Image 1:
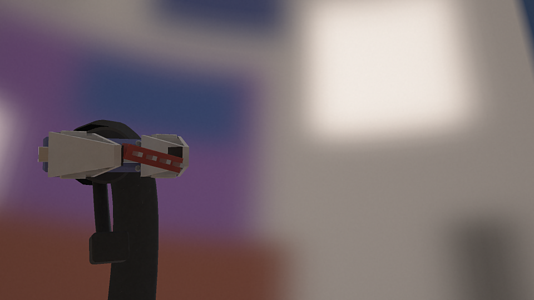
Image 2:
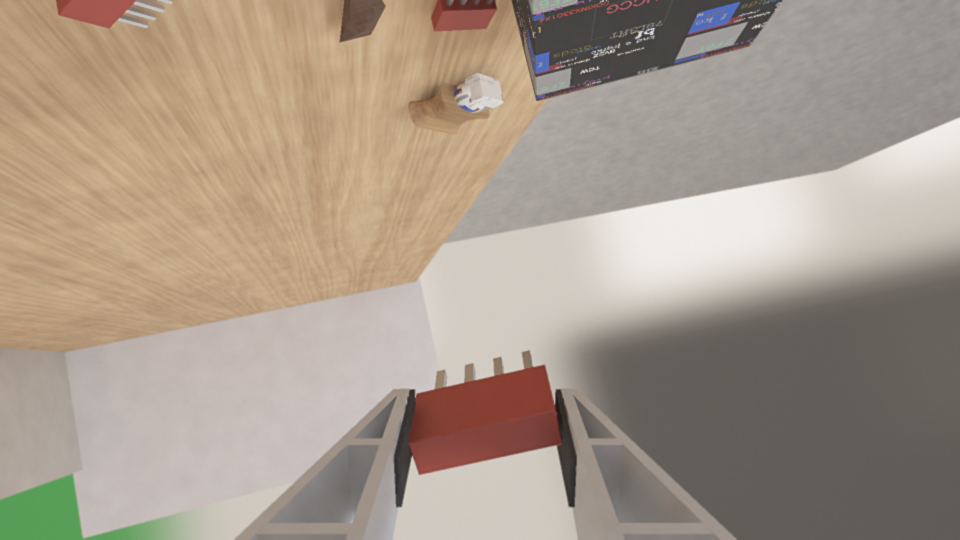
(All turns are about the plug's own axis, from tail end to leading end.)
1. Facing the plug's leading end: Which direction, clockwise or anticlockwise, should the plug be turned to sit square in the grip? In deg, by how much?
14° anticlockwise
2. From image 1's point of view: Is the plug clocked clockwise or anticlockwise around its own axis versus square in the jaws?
Clockwise
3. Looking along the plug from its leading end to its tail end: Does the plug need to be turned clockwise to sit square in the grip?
No
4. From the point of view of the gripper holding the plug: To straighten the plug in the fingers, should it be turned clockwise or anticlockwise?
Clockwise
